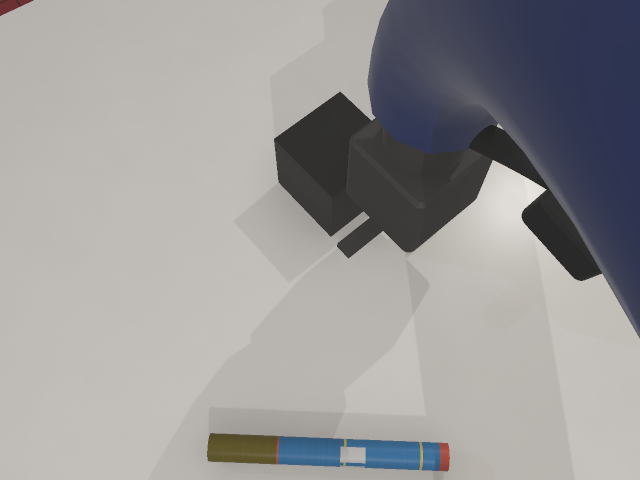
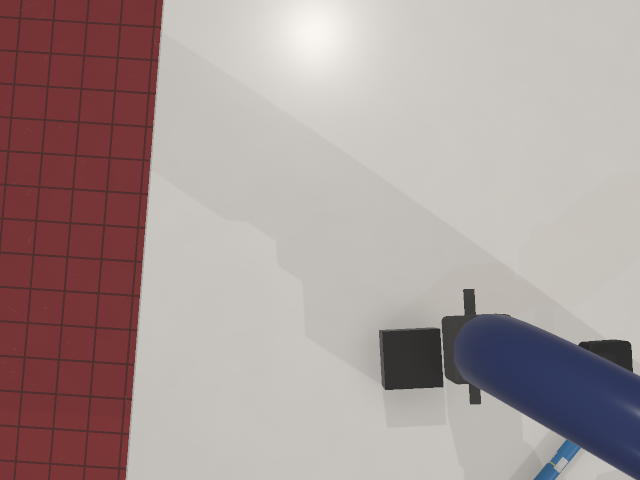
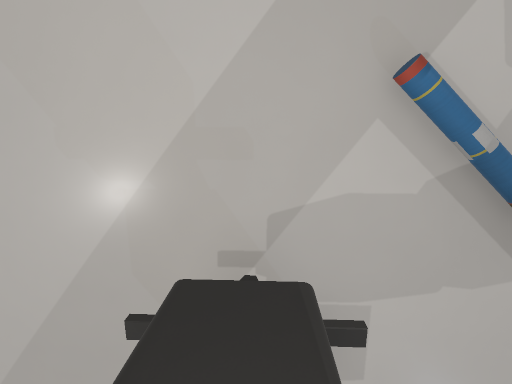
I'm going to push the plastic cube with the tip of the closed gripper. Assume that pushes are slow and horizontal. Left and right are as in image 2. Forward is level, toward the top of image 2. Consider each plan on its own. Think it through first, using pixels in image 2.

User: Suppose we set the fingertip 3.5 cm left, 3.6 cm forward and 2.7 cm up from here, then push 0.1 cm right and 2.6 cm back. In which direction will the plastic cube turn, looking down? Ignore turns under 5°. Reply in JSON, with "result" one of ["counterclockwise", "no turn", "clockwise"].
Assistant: Center of mass: (410, 357)
Path: (433, 309) to (435, 335)
Looking along the push, its line passes 2.5 cm left of the center of mass.
Pushing on the left turns it clockwise.
Answer: {"result": "clockwise"}

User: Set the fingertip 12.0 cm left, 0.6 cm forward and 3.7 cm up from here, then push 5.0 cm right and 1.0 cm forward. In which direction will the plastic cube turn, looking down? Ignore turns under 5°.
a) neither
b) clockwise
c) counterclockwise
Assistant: Center of mass: (410, 357)
Path: (348, 340) to (399, 330)
Looking along the push, its line passes 3.0 cm left of the center of mass.
Pushing on the left turns it clockwise.
Answer: b

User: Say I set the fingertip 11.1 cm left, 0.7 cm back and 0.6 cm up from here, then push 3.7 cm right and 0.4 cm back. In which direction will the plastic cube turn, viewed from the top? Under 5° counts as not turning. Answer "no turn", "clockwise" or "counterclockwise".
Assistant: Center of mass: (410, 357)
Path: (356, 351) to (393, 355)
The line of the push goes through the center of mass.
That leaves almost no lever to turn it.
Answer: no turn

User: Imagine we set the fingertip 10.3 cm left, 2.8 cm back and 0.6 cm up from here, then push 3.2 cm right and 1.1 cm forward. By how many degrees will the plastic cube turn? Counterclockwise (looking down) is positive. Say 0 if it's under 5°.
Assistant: Center of mass: (410, 357)
Path: (364, 373) to (396, 361)
The line of the push goes through the center of mass.
That leaves almost no lever to turn it.
Answer: 0
